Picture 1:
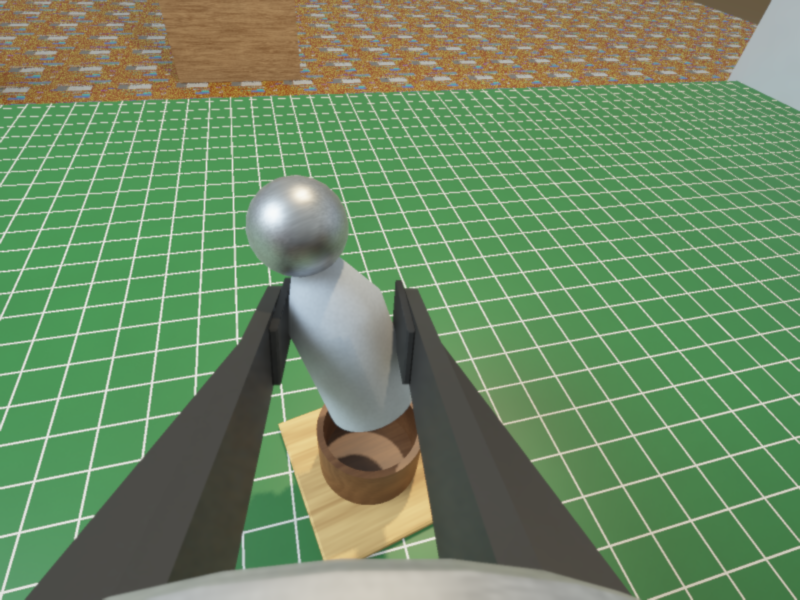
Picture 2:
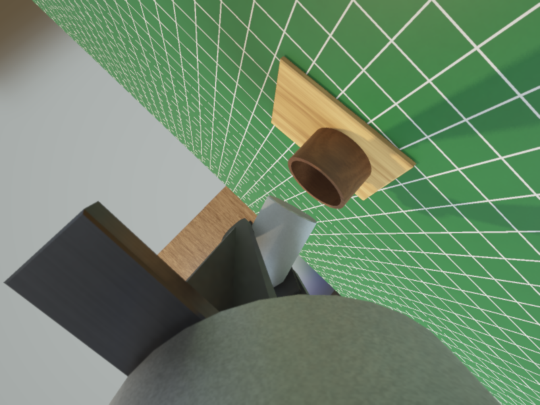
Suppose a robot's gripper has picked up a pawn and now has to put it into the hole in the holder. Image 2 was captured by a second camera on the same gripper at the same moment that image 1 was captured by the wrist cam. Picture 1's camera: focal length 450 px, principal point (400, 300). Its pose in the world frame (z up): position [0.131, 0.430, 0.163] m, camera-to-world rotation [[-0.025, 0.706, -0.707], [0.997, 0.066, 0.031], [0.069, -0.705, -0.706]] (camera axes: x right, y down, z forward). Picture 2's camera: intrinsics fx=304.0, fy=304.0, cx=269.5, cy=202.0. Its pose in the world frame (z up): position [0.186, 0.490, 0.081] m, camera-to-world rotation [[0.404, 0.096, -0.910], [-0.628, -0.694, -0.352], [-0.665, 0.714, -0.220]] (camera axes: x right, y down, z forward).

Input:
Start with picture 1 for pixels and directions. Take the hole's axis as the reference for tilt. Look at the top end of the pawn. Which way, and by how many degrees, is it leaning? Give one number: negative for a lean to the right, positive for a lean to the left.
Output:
+20°
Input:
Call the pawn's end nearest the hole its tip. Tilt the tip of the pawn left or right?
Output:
Left
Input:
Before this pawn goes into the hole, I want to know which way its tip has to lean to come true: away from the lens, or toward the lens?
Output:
Away from the lens
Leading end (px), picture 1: (372, 398)
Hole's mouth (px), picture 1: (370, 425)
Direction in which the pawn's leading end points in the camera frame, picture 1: [0.28, 0.82, 0.50]
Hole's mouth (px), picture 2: (314, 184)
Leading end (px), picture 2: (292, 208)
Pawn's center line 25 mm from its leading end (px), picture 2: (268, 251)
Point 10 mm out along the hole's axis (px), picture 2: (302, 198)
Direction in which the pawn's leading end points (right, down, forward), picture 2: [0.48, -0.87, -0.12]
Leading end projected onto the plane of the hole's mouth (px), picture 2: (315, 183)
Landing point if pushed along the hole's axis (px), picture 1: (371, 426)
